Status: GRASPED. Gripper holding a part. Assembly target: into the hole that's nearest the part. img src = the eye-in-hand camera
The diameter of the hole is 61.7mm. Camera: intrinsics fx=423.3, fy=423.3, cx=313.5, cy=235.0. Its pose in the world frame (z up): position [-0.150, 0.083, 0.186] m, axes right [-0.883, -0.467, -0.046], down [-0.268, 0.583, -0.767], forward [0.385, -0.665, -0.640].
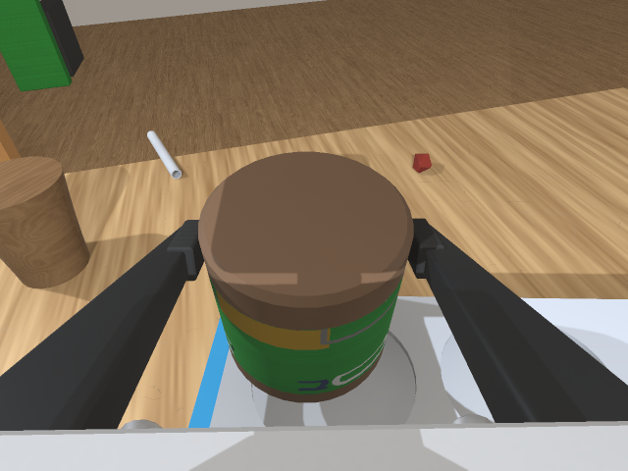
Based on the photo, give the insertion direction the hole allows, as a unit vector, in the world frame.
[0.00, 0.00, -1.00]
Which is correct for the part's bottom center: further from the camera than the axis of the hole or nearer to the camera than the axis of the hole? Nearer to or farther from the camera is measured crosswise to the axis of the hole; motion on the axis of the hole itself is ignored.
further
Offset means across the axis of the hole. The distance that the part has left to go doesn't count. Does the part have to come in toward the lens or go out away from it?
in
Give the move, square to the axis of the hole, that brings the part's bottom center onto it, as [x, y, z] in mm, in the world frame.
[-15.2, 8.5, 0.0]
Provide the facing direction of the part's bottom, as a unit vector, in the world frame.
[0.11, -0.09, -0.99]
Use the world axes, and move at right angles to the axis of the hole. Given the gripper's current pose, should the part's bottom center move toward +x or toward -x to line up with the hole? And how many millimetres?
15.2 mm -x
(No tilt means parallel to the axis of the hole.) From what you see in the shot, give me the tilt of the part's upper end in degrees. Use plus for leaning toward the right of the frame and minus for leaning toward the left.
3°
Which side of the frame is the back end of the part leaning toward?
Right
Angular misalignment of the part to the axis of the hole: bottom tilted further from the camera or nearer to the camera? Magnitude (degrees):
8 degrees further
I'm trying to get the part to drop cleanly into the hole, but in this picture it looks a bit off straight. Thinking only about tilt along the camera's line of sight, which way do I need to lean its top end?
Away from the camera
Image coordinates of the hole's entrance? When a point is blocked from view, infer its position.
(333, 374)
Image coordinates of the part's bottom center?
(307, 327)
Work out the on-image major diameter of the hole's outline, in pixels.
165
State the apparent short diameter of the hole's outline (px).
148
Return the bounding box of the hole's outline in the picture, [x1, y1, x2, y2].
[251, 311, 416, 459]
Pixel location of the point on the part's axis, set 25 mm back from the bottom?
(306, 289)
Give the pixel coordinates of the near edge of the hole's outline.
(340, 459)
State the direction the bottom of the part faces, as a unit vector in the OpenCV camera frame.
[-0.01, 0.68, 0.74]
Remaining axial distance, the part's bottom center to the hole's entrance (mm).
10.2 mm
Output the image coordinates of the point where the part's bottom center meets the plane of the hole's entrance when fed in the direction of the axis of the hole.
(308, 342)
